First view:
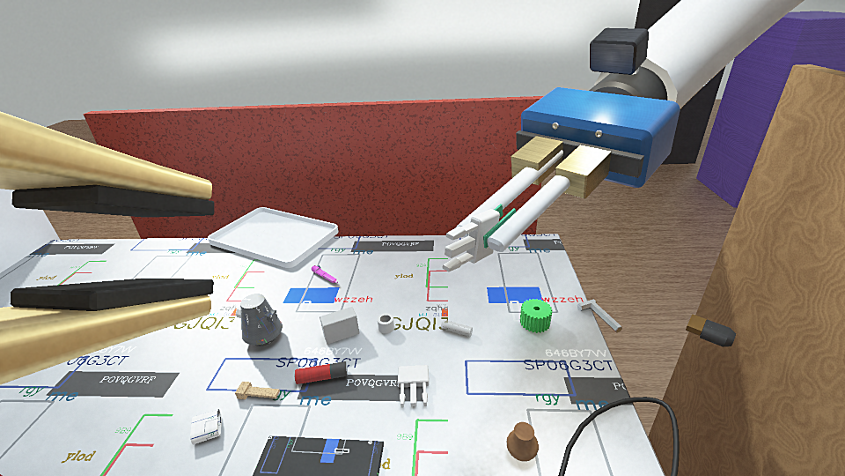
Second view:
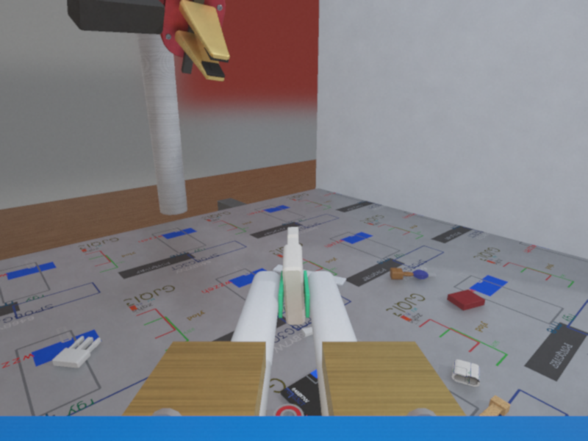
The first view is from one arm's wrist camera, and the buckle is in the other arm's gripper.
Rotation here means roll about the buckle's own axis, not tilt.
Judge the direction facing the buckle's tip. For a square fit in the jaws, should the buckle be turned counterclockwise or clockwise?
counterclockwise
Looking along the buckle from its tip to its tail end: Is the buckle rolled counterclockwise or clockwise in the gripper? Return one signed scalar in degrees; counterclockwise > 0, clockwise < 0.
-3
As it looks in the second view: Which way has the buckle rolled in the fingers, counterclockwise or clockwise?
counterclockwise
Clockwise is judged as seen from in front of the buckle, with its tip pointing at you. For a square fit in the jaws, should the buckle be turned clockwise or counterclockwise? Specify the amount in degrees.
counterclockwise, 3 deg
